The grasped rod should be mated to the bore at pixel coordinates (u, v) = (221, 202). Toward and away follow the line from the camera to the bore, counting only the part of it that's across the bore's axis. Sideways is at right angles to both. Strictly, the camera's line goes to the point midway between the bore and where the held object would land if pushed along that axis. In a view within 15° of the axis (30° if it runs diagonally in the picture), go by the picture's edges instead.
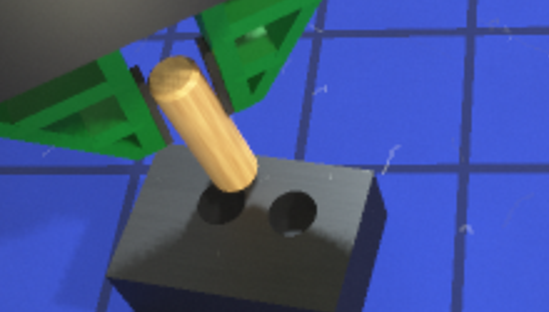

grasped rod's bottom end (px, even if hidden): (236, 172)
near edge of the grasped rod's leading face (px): (243, 186)
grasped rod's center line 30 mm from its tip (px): (173, 78)
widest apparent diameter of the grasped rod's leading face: 39 px
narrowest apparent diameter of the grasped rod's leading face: 31 px
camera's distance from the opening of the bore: 19.1 cm
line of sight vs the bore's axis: 32.6°
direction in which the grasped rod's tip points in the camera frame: [0.15, 0.57, 0.81]
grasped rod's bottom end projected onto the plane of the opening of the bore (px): (236, 174)

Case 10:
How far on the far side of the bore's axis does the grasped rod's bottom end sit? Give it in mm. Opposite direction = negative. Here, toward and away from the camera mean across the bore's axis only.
3.6

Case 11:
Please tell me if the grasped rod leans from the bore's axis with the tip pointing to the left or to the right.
right

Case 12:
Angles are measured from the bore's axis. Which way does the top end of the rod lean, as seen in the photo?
Left

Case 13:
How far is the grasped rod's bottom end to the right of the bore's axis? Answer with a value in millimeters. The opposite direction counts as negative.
4.4

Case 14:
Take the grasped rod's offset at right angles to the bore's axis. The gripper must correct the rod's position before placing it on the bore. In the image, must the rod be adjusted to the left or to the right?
To the left
